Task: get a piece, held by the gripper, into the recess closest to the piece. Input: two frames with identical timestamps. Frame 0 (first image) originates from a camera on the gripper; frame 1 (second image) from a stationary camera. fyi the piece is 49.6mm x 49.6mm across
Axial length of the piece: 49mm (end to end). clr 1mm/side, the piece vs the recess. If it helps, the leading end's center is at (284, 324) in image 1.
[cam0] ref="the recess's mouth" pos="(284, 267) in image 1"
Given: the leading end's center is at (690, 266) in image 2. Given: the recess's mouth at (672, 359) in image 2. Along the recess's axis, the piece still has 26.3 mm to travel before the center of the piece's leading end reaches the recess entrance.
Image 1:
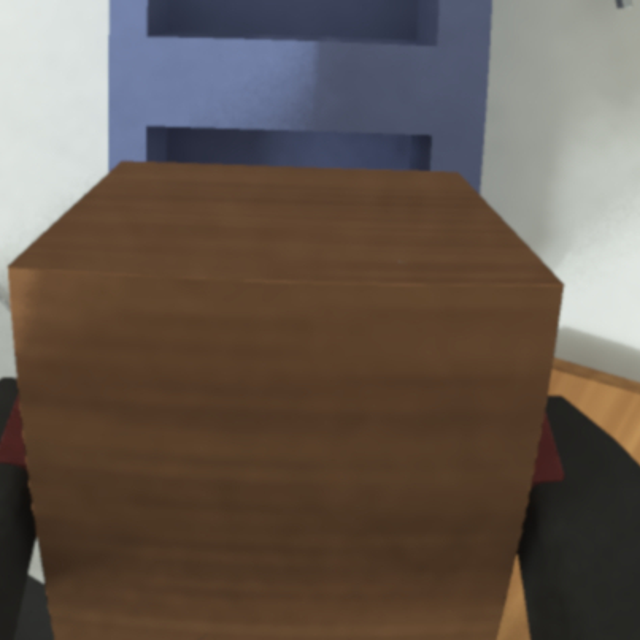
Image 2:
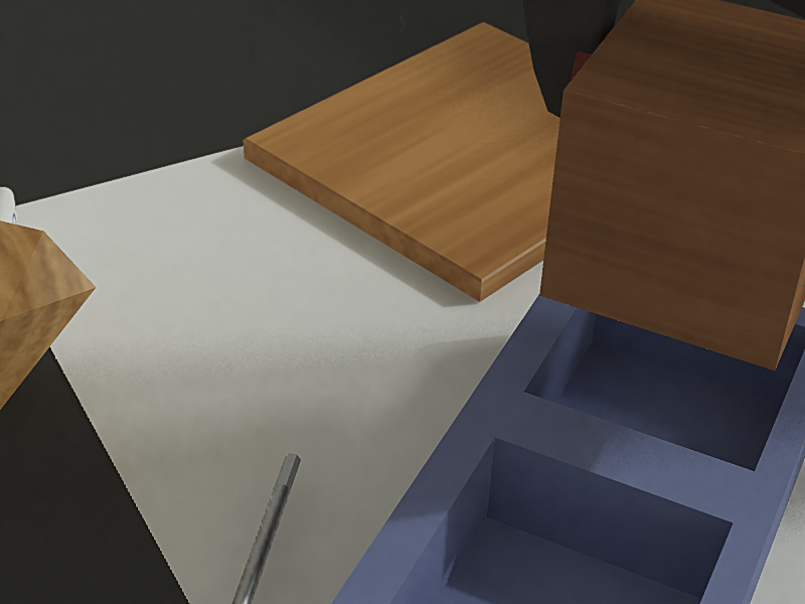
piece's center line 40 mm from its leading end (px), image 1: (279, 465)
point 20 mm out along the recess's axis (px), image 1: (282, 307)
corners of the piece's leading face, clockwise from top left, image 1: (121, 160), (457, 171), (428, 460), (131, 450)
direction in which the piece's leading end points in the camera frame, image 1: [0.01, -0.17, 0.99]
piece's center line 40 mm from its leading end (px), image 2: (722, 104)
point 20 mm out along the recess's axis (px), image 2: (686, 290)
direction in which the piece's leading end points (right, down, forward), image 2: [-0.03, 0.78, 0.63]
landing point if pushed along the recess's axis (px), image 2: (671, 358)
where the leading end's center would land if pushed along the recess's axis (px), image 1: (286, 268)
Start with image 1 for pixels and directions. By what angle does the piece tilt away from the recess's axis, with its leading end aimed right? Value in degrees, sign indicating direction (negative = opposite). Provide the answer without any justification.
0
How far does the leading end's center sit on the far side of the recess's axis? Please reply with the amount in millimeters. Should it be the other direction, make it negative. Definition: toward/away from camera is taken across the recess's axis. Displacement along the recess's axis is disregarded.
0.2
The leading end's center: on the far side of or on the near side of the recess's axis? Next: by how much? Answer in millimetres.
far side, 0.2 mm
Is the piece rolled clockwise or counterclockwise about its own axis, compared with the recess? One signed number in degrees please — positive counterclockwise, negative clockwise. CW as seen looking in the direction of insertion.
0
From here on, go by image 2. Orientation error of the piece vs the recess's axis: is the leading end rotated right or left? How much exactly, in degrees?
0 deg
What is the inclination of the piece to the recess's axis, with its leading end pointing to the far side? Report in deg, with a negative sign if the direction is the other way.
0
